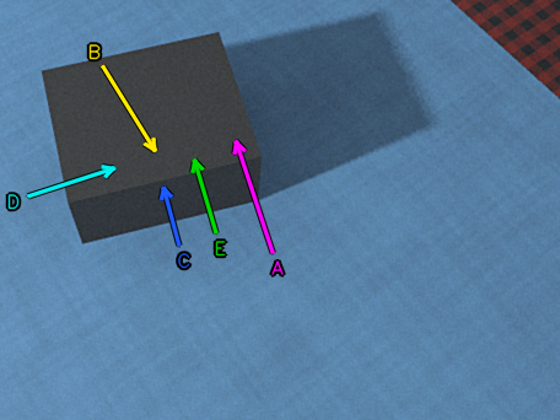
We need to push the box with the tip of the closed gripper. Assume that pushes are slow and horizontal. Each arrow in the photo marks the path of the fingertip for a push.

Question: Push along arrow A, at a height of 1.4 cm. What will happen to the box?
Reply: It slides, and turns counterclockwise by about 30° (seen from above).
